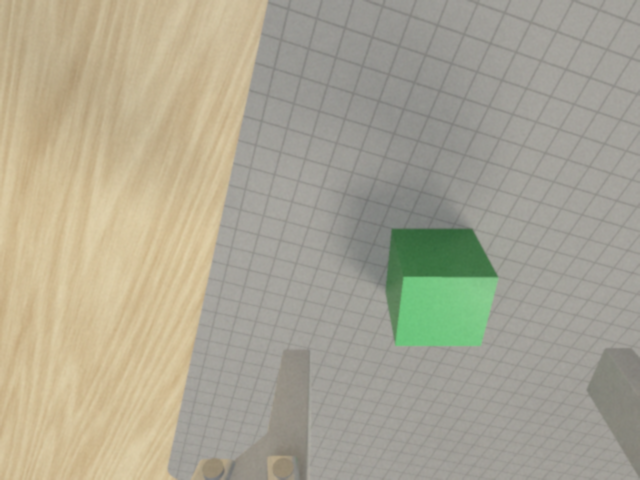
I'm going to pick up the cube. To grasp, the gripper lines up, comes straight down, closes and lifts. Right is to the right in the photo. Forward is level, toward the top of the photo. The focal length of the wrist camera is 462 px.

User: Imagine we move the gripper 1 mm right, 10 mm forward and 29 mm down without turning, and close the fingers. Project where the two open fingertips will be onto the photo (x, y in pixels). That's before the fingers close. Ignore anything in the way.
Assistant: (315, 285) and (565, 284)

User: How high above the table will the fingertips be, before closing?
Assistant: 29 mm

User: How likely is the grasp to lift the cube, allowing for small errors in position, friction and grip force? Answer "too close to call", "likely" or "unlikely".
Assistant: too close to call

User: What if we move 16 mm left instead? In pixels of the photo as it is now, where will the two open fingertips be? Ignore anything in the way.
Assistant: (258, 371) and (542, 370)

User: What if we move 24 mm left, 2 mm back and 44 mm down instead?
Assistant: (250, 285) and (472, 284)
